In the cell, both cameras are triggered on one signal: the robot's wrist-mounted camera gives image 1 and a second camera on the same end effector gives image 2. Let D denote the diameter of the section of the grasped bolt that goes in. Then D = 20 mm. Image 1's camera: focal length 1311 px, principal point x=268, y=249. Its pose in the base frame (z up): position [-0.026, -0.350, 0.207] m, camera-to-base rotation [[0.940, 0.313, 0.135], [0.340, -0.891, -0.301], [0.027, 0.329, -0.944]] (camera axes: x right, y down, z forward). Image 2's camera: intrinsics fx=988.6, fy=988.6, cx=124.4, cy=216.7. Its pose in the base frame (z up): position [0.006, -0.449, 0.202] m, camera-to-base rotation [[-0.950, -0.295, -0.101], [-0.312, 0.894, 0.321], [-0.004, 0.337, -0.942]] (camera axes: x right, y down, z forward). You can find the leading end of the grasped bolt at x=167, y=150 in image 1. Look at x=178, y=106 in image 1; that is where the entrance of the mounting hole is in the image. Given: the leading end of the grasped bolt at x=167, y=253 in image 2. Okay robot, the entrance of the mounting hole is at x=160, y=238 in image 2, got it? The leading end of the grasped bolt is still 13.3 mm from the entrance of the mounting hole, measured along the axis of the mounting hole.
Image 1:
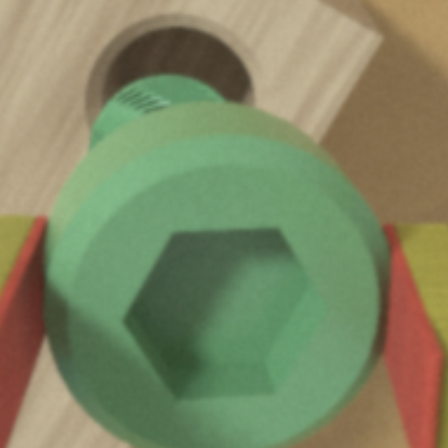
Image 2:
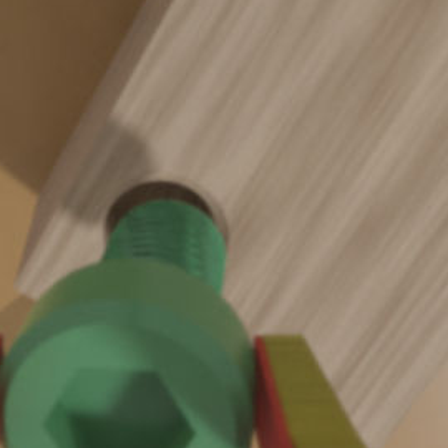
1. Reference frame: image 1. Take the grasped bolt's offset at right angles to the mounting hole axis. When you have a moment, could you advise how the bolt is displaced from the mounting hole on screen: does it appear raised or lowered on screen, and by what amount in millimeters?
Lowered, 3 mm

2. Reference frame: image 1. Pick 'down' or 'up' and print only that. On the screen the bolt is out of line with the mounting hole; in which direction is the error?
down

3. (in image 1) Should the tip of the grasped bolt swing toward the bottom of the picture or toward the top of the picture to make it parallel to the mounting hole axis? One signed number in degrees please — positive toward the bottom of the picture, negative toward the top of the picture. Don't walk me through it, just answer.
0

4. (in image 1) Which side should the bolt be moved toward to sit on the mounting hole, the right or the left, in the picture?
right

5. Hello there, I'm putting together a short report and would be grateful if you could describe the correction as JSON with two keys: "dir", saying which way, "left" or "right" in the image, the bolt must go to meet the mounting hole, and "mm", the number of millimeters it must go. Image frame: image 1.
{"dir": "right", "mm": 1}

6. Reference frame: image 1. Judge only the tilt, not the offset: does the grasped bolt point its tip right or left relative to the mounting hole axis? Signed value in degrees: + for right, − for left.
-8
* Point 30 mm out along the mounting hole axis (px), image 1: x=167, y=166
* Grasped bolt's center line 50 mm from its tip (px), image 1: x=218, y=293
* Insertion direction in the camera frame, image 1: [-0.03, -0.33, 0.94]
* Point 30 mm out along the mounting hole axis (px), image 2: x=165, y=309
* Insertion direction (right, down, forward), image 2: [0.00, -0.34, 0.94]
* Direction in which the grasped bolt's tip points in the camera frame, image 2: [0.14, -0.33, 0.93]
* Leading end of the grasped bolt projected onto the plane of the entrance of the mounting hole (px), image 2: x=164, y=225
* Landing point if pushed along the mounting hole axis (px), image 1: x=171, y=124

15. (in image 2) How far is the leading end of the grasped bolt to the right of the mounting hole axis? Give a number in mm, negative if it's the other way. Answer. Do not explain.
1

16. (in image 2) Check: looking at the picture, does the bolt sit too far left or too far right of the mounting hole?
Too far right
